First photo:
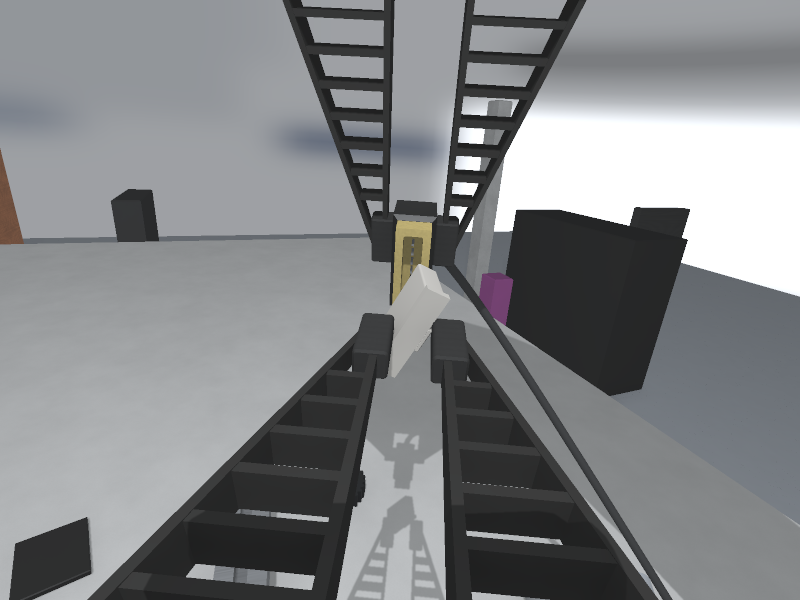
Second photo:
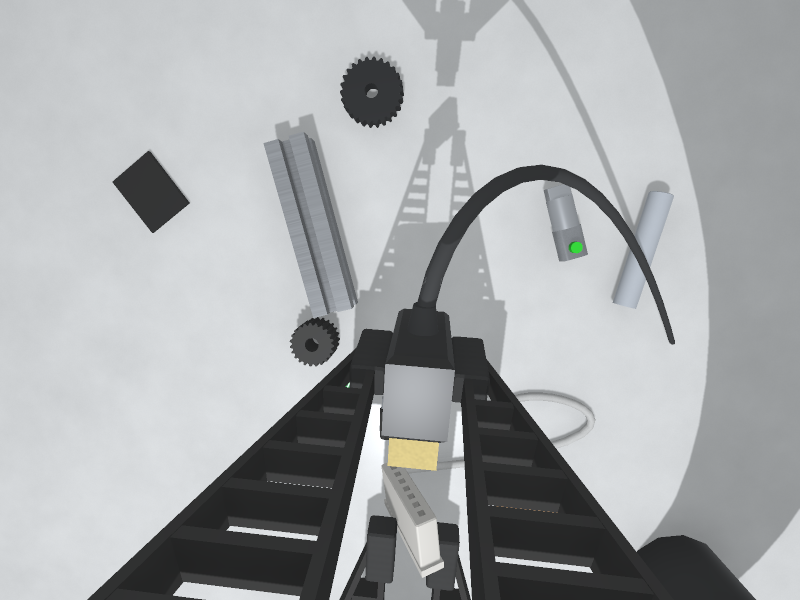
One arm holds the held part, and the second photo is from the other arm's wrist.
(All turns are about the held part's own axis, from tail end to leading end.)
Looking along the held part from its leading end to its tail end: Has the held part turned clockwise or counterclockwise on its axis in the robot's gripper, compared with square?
Counterclockwise
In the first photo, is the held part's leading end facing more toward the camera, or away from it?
Away
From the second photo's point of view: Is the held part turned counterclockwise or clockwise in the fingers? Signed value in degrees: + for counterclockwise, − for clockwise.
27
